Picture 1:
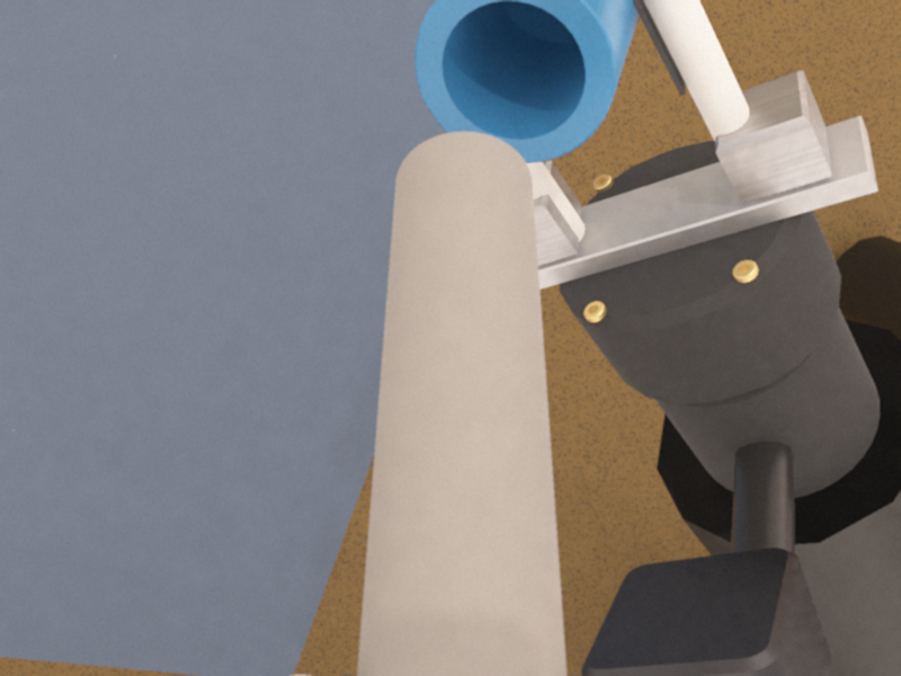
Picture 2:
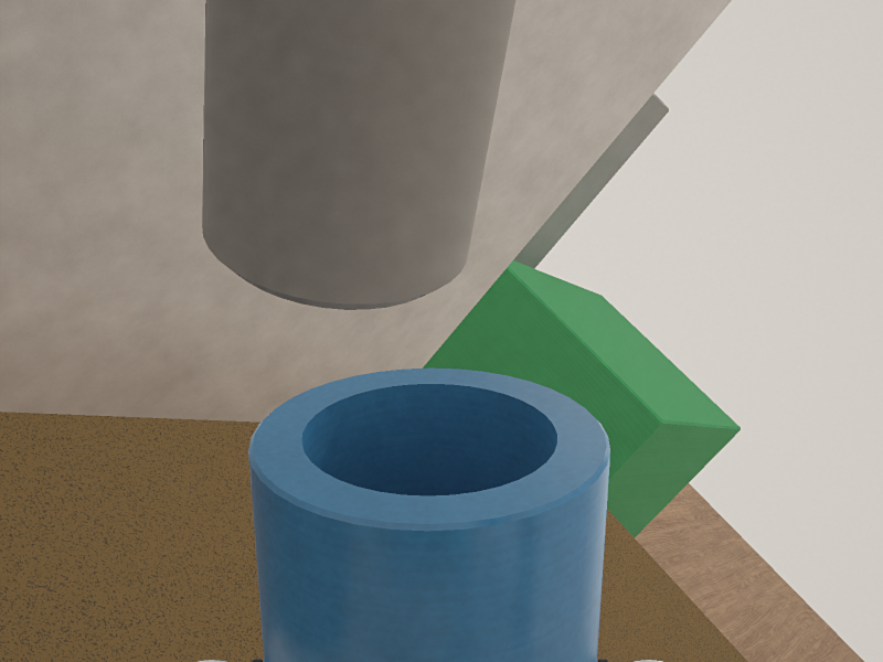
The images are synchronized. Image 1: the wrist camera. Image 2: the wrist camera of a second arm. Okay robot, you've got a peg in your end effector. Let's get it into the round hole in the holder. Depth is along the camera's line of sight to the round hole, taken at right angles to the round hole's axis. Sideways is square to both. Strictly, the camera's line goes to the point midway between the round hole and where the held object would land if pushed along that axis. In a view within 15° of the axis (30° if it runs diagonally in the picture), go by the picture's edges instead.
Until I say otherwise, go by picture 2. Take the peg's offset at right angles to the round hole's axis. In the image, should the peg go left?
No

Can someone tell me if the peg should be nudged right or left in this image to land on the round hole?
It should be nudged right.

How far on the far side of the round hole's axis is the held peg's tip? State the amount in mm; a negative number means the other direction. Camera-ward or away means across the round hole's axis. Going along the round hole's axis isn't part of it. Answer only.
-6.6

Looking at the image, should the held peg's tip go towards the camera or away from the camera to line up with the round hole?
Away

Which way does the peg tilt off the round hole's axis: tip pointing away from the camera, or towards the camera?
Away

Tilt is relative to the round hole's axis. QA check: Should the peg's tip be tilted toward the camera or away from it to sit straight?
The tip should be tilted 14° toward the camera.

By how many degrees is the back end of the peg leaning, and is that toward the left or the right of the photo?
8°, toward the right.
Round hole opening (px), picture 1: (512, 73)
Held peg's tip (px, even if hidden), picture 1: (464, 182)
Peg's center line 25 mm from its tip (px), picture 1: (463, 292)
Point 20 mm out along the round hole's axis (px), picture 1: (485, 127)
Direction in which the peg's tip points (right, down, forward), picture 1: [0.01, -0.74, 0.68]
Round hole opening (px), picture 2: (429, 432)
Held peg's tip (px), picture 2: (336, 247)
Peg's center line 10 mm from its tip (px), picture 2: (348, 135)
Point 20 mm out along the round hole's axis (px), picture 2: (428, 232)
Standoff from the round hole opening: 20.4 mm
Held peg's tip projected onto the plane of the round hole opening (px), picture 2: (344, 467)
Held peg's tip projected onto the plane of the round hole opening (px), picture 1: (492, 124)

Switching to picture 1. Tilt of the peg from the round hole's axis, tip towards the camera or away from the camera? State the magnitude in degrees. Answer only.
2° towards

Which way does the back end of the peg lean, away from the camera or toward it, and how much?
Away from the camera, 2 degrees.

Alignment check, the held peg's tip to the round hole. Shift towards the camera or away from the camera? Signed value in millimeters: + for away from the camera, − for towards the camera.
-10.4
